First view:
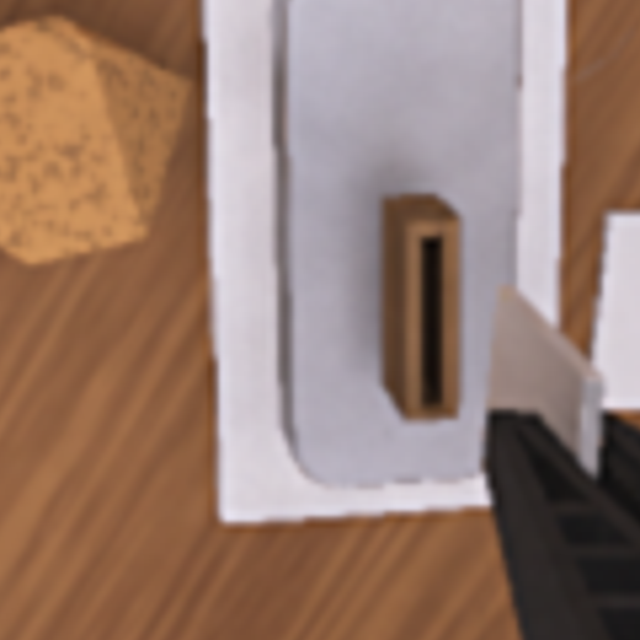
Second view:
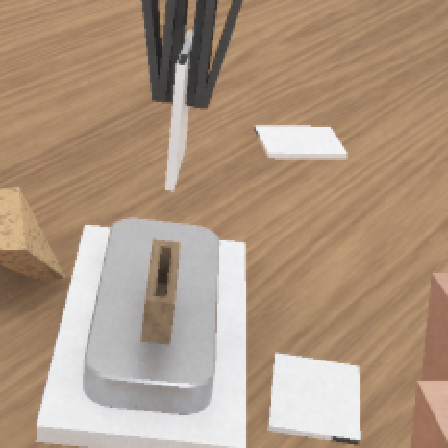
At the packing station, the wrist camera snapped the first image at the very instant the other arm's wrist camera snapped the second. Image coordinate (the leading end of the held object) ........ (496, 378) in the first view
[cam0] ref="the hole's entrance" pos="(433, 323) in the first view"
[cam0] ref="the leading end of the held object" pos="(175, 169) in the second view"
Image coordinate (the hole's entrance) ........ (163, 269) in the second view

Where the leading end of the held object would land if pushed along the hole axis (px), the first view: (434, 304)
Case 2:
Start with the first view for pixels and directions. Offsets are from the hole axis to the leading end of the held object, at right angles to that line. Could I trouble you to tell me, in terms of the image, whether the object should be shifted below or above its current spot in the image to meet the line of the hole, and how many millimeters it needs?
Below, 2.8 mm
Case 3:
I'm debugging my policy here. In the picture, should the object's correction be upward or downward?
Downward
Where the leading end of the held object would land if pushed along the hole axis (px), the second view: (164, 263)
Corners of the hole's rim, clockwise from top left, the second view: (161, 244), (171, 245), (166, 295), (155, 294)
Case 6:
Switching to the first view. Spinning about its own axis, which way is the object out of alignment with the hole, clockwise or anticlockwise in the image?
It's out clockwise.
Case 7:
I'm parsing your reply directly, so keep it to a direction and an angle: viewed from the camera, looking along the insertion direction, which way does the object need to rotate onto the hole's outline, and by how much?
counterclockwise 4°
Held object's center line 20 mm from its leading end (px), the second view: (182, 94)
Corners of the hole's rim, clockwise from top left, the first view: (423, 238), (445, 236), (443, 406), (422, 407)
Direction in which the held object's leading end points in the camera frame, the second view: [-0.08, 0.81, 0.58]
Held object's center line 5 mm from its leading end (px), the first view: (508, 393)
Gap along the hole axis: 28.3 mm
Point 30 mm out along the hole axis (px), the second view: (175, 168)
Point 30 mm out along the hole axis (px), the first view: (499, 405)
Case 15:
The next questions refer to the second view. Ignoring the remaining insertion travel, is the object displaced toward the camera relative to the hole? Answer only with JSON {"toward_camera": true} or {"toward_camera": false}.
{"toward_camera": false}
